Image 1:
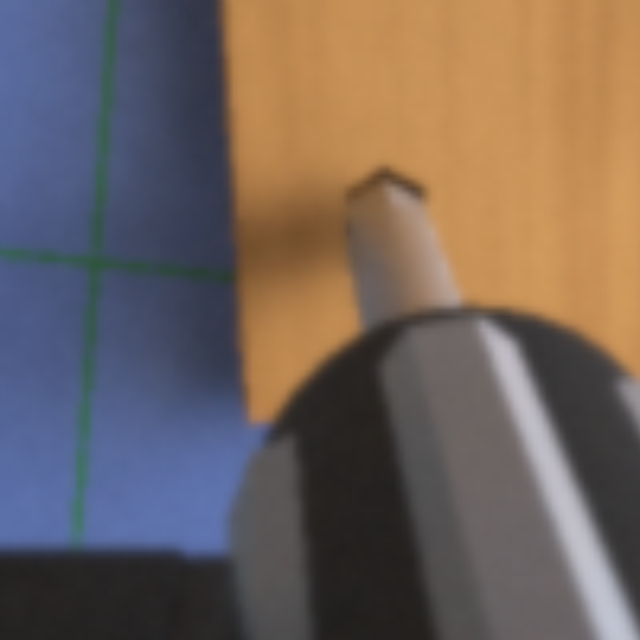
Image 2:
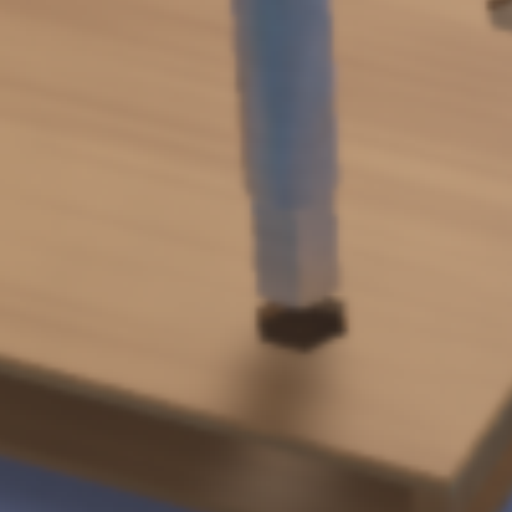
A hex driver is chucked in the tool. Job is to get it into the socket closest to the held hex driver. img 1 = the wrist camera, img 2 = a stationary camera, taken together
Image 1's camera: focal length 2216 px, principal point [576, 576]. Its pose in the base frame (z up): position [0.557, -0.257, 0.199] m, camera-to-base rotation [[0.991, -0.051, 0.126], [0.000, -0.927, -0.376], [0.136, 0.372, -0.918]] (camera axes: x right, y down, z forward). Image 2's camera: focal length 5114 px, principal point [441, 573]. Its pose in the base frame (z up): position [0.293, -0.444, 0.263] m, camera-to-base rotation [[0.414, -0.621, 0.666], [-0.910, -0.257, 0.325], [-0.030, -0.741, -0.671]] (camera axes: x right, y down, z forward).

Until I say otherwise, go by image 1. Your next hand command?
It's lined up and straight, so guide it straight in.
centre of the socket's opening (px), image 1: [386, 212]
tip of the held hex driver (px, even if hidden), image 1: [385, 223]
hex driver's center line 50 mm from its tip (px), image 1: [435, 401]
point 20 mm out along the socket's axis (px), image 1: [400, 270]
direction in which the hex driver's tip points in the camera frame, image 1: [-0.14, -0.37, 0.92]
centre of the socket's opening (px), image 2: [301, 320]
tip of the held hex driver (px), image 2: [297, 283]
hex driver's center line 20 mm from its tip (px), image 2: [285, 74]
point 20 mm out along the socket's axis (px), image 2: [288, 115]
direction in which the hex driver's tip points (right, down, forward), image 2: [0.03, 0.74, 0.67]
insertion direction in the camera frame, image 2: [0.03, 0.74, 0.67]
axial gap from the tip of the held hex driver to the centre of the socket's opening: 4 mm
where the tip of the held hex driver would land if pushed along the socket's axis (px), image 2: [300, 322]
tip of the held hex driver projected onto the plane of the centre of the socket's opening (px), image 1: [382, 213]
